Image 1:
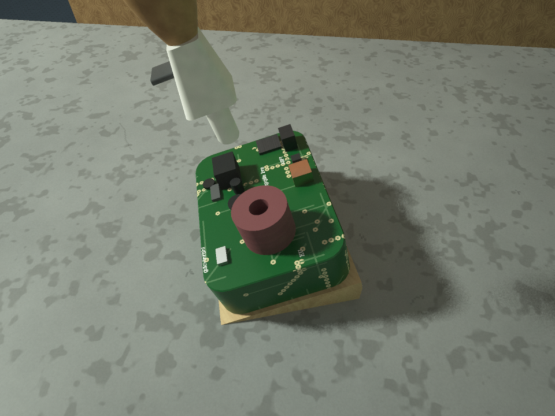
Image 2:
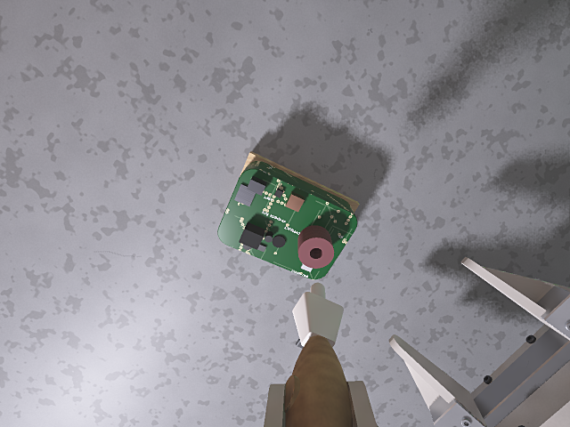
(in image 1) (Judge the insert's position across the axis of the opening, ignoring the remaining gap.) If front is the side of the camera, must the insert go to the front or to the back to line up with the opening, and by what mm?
To the front, 1.5 mm.

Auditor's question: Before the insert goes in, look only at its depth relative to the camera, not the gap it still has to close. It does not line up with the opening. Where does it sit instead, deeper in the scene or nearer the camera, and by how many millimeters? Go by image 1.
Deeper in the scene, 1.5 mm

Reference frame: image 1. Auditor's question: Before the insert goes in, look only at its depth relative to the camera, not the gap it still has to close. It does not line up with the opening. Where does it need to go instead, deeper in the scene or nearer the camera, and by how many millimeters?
Nearer the camera, 1.5 mm

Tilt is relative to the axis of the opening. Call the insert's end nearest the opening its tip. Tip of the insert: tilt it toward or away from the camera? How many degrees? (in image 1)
Away, 4°
